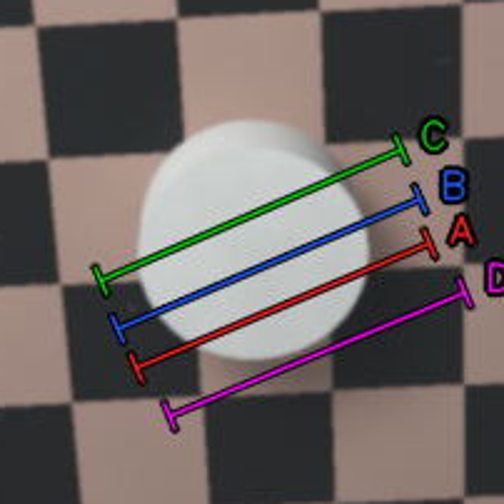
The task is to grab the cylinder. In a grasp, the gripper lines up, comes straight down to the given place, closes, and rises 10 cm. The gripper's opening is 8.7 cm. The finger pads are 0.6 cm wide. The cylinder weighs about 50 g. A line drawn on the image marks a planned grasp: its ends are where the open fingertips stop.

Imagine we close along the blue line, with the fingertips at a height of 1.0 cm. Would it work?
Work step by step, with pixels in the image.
Open fingertips: (117, 328) and (420, 199)
Way in: clear.
The fingers overlap it by 1.2 cm from their tips.
Width at the pads: 5.6 cm
Once gripped, the pads press on it about 10° from head-on.
Weight: about 50 g
Center of mass: (251, 239), 0.9 cm horizontally from the middle of where it's gripped
The pads can hold that.
Answer: Yes
